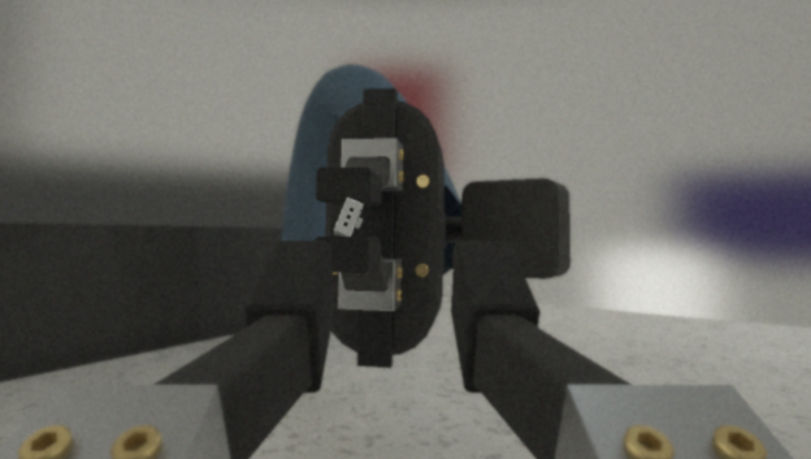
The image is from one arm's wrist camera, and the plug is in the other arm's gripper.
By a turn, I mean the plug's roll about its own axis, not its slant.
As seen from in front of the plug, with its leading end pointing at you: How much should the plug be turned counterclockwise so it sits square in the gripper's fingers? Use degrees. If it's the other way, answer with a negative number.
21
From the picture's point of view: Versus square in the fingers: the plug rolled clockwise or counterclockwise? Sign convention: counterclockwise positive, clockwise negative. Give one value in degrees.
-21
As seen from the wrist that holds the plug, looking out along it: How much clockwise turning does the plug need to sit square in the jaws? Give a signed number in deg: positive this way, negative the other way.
21
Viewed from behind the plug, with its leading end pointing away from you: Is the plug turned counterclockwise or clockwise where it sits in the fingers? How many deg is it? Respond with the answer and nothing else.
Counterclockwise, 21 deg
